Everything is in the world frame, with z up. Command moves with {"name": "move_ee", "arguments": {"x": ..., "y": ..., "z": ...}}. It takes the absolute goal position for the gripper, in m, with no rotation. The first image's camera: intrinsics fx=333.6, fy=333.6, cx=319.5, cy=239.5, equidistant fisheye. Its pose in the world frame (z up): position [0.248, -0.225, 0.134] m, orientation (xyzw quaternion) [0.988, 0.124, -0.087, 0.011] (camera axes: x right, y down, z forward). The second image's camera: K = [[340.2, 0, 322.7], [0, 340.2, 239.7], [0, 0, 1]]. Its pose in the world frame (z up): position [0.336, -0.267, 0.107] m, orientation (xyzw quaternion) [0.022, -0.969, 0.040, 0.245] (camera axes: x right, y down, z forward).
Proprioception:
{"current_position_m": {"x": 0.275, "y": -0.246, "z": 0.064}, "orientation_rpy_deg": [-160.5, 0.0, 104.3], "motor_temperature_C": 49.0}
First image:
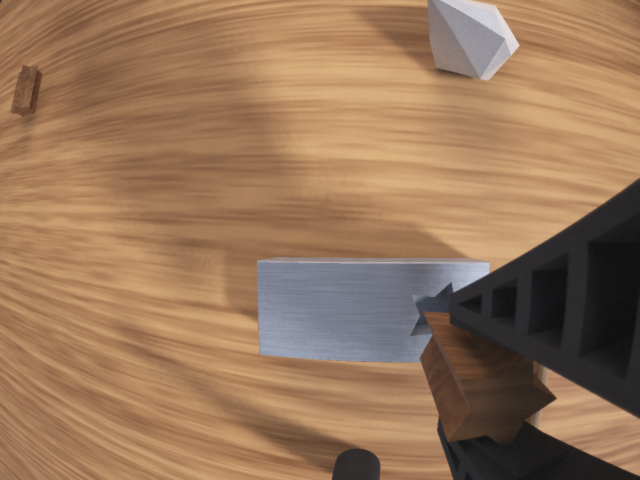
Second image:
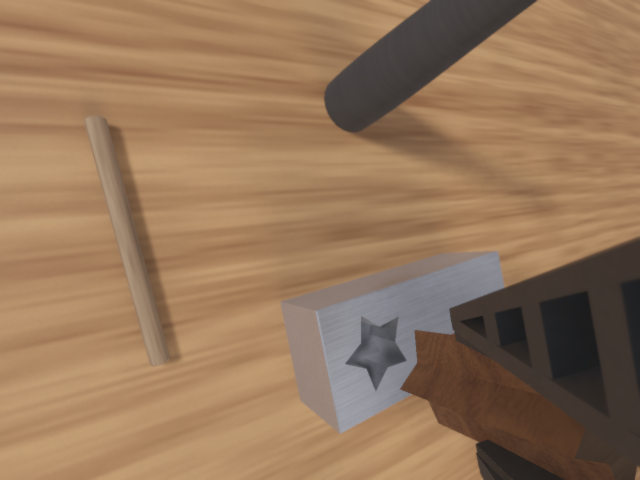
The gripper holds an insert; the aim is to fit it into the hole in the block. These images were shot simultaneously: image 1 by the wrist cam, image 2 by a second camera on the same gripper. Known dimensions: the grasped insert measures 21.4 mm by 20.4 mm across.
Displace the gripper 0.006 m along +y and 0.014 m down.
{"name": "move_ee", "arguments": {"x": 0.275, "y": -0.240, "z": 0.050}}
